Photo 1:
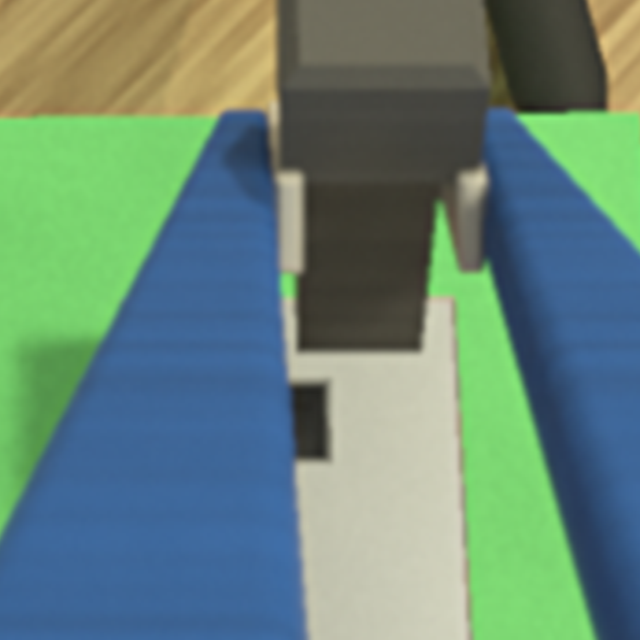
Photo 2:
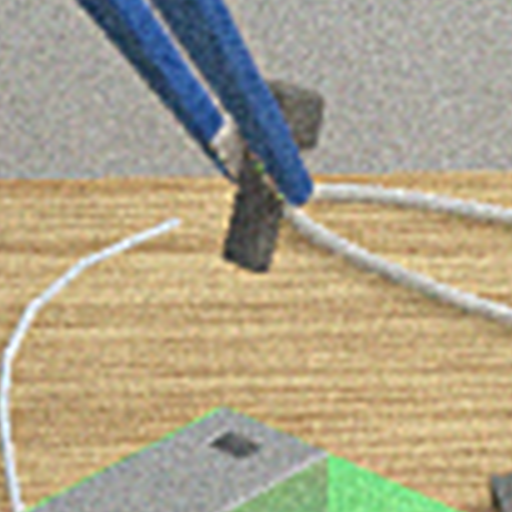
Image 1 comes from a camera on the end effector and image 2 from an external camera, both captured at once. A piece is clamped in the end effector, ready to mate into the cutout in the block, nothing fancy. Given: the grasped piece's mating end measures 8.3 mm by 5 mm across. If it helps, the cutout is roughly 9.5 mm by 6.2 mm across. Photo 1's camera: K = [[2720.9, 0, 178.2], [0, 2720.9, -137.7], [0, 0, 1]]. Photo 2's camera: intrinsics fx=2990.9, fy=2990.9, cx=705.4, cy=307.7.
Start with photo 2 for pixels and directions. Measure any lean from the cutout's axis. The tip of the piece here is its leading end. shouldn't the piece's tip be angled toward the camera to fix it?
no

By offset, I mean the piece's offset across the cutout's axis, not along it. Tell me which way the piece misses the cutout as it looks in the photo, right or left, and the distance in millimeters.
Right, 2.7 millimeters

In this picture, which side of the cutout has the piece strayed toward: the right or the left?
It has strayed toward the right.

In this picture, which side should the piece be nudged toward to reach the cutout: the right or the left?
It should be nudged toward the left.

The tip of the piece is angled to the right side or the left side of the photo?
It is angled to the left side.

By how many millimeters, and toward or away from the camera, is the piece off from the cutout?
2.4 mm toward the camera.

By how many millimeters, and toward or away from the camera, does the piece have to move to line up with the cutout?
2.4 mm away from the camera.

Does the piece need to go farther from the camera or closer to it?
Farther from the camera, by 2.4 mm.
